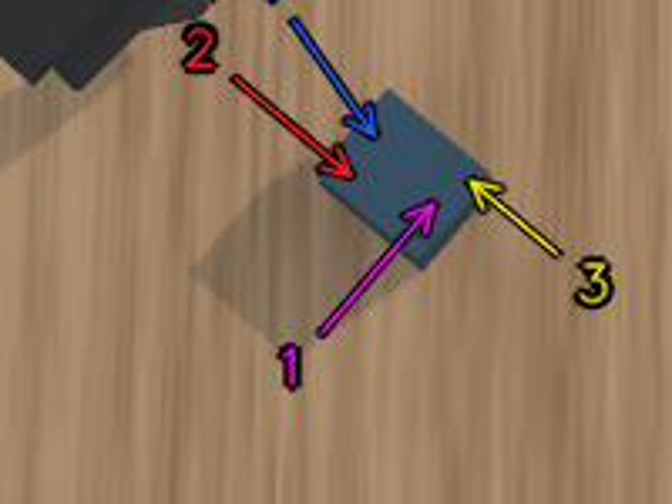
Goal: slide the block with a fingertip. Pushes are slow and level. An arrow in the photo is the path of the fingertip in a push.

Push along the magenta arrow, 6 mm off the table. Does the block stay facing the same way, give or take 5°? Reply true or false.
false
